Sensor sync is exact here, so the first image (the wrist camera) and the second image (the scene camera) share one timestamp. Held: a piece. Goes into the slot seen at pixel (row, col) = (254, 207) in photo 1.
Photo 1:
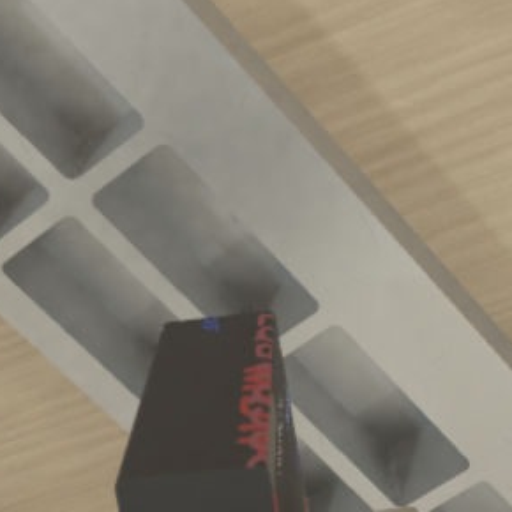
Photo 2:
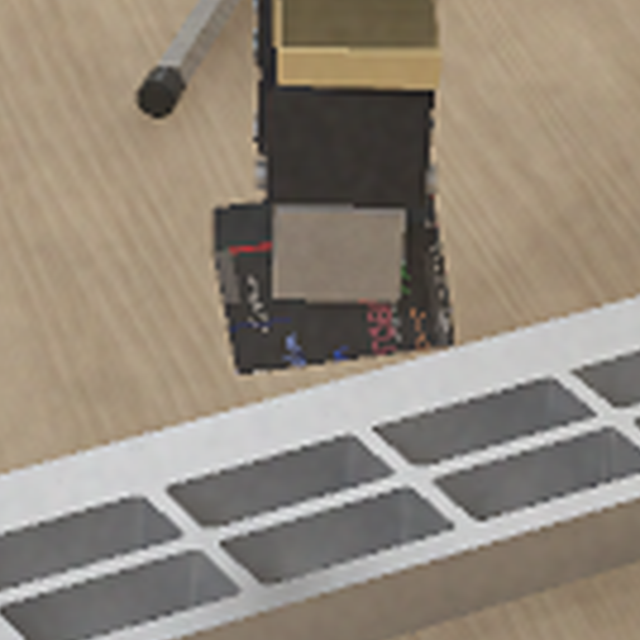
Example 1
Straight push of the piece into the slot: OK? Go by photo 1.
No. Swing the piece's tail end 4° right and 10° farther from the camera, pivoting on its leading end. Twist it 30° counterclockwise, as seen from its tail end. Shift the piece 4.9 mm left and 8.5 mm closer to the camera. Then slide it straight in.
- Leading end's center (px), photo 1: (241, 455)
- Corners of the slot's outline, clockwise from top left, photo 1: (86, 199), (164, 140), (323, 307), (247, 359)
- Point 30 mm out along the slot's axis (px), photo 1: (198, 432)
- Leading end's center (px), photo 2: (343, 338)
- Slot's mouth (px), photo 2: (280, 481)
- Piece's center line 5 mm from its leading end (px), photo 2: (339, 311)
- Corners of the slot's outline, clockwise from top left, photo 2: (160, 487), (351, 432), (399, 474), (205, 531)
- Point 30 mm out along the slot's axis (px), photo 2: (285, 320)
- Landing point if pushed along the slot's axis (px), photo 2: (337, 471)
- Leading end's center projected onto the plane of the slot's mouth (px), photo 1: (240, 304)
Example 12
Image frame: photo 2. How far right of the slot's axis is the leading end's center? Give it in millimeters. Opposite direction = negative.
+9.2
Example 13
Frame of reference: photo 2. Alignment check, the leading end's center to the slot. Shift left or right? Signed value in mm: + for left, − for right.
+9.2
